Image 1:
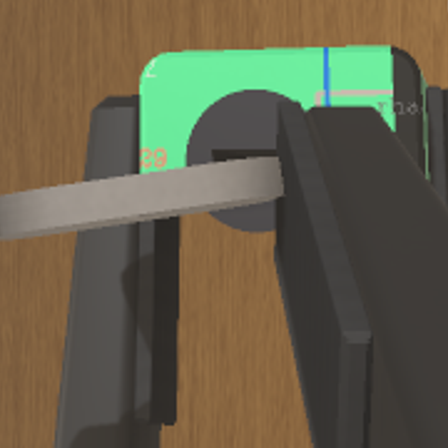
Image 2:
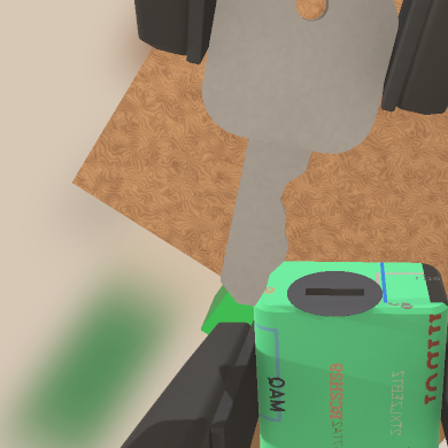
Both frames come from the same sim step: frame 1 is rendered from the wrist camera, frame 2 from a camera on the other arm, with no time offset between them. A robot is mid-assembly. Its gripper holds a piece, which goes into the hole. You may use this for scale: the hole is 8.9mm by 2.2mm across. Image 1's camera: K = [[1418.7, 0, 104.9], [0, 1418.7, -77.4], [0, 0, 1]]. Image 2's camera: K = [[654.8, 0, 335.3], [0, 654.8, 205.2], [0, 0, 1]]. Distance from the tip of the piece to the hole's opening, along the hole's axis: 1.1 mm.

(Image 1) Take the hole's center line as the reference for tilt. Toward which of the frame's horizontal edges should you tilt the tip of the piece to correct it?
Toward the top edge
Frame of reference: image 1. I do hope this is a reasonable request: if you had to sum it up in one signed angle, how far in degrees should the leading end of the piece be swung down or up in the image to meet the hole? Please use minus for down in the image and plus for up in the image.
+2°
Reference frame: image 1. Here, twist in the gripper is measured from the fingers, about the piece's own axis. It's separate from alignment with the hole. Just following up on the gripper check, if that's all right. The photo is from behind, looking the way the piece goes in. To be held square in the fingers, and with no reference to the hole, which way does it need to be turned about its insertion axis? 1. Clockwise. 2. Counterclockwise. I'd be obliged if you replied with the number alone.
1
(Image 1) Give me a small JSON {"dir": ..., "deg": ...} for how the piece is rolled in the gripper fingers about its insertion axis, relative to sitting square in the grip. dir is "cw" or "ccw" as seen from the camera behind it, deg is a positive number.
{"dir": "ccw", "deg": 8}
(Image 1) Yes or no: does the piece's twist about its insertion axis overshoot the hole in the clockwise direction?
No
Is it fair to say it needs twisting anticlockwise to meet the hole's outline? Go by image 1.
No
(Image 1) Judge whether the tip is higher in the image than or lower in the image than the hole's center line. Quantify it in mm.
lower, 5.4 mm
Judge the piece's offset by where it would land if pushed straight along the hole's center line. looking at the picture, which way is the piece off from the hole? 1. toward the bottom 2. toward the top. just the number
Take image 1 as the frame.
1
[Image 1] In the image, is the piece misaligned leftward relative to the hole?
Yes
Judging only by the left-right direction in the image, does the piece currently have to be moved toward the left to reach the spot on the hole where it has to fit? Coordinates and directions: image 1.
No
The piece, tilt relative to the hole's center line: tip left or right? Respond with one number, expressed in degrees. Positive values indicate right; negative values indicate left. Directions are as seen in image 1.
-13
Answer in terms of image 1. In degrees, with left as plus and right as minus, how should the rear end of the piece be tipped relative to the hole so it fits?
+13°
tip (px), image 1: (133, 213)
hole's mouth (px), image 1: (255, 160)
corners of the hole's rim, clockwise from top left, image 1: (212, 149), (298, 148), (299, 170), (212, 171)
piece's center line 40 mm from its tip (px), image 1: (133, 198)
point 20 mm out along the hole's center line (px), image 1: (221, 155)
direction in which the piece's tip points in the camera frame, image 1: [0.02, 0.23, 0.97]
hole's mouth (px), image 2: (334, 292)
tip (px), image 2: (246, 301)
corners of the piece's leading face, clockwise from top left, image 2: (237, 297), (255, 300), (255, 306), (237, 303)
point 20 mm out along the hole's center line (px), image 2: (334, 165)
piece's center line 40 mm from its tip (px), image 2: (307, 20)
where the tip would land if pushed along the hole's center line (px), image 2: (246, 308)
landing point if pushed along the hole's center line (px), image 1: (136, 213)
